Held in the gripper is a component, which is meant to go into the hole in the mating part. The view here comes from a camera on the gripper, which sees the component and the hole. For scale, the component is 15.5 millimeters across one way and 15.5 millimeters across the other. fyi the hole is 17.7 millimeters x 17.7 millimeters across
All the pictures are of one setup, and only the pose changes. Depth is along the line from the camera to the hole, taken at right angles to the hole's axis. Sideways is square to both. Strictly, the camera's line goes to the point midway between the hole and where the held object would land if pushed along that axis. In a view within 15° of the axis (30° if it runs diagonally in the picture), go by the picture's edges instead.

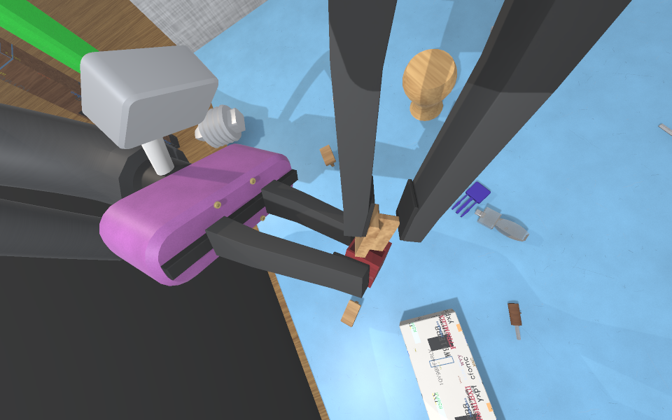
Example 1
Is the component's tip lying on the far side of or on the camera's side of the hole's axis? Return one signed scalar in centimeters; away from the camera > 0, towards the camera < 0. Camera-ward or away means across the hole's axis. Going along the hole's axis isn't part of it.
-0.4
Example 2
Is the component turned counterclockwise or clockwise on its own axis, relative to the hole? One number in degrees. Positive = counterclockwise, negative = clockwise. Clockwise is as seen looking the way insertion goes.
27
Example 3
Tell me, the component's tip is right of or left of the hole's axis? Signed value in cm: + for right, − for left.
-0.1

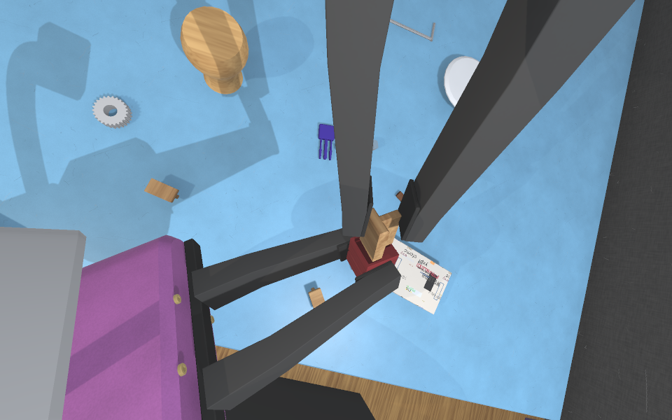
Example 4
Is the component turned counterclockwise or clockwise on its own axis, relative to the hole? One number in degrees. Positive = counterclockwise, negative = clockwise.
-1
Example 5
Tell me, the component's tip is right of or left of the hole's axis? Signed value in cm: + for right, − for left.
0.2

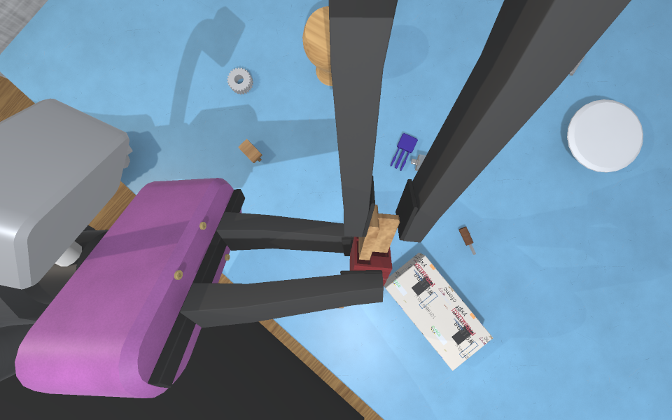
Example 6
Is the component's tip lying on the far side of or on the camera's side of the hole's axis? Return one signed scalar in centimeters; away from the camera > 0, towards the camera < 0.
0.0
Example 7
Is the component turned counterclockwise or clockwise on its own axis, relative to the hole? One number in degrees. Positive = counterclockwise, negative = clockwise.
0
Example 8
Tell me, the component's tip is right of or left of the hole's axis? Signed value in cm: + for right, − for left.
0.0

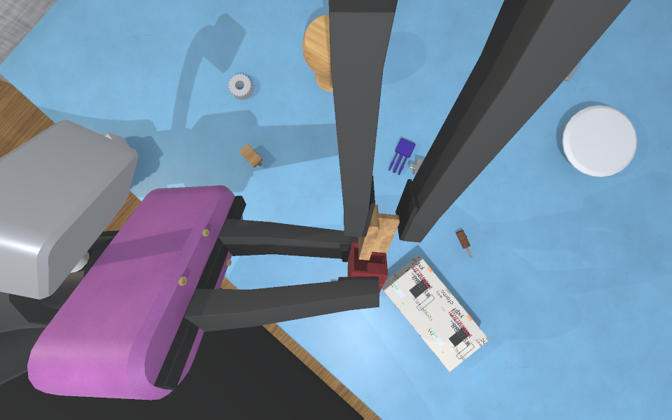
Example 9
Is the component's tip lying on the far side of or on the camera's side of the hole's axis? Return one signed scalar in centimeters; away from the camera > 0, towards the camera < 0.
0.0
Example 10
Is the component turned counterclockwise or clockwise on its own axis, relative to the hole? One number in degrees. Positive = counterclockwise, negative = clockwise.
0
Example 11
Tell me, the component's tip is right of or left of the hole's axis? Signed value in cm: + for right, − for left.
0.0
